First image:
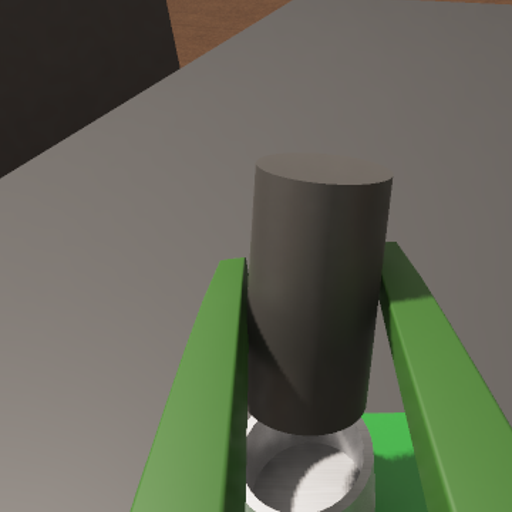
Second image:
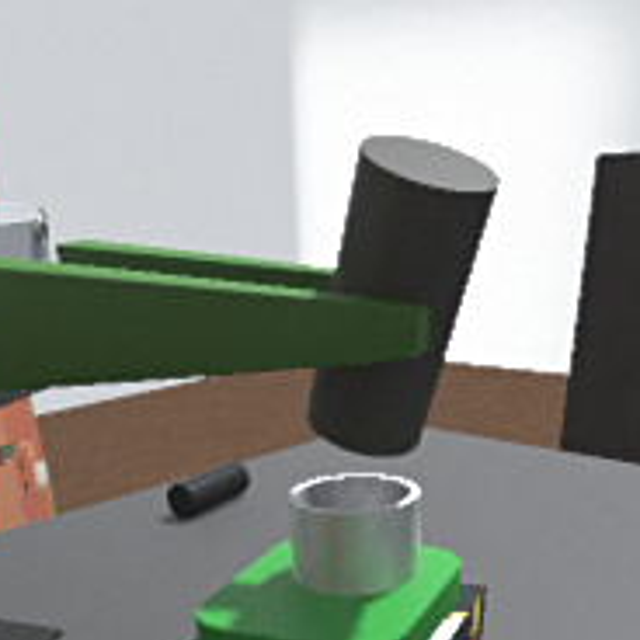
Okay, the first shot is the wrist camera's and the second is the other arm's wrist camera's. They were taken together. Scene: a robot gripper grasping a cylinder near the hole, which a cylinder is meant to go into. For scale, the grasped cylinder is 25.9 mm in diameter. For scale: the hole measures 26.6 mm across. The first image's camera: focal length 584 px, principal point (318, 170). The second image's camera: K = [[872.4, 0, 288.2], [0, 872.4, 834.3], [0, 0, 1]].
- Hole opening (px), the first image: (302, 451)
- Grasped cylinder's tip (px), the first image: (304, 394)
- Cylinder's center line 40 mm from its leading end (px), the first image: (320, 209)
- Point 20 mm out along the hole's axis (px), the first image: (293, 390)
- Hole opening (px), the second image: (353, 492)
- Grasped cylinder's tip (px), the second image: (363, 424)
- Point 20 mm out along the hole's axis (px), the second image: (353, 398)
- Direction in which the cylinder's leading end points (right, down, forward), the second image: [-0.18, 0.59, 0.78]
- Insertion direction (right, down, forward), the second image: [0.05, 0.79, 0.61]
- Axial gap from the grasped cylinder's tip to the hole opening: 15 mm
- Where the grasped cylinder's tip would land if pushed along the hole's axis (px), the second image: (363, 495)
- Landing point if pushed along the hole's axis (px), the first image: (310, 439)
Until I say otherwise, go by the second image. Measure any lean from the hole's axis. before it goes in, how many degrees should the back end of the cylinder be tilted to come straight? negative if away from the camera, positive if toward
-15°
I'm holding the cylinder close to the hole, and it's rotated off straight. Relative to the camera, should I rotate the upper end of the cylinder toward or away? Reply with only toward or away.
away
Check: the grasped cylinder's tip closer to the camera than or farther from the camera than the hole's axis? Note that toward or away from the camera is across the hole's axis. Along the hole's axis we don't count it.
Closer
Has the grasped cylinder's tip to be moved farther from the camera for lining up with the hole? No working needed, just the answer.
Yes
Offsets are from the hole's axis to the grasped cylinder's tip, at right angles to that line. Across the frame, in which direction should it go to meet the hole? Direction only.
left
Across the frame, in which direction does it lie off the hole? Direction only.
right
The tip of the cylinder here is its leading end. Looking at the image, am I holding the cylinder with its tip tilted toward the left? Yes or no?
Yes
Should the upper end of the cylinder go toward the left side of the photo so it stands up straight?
Yes
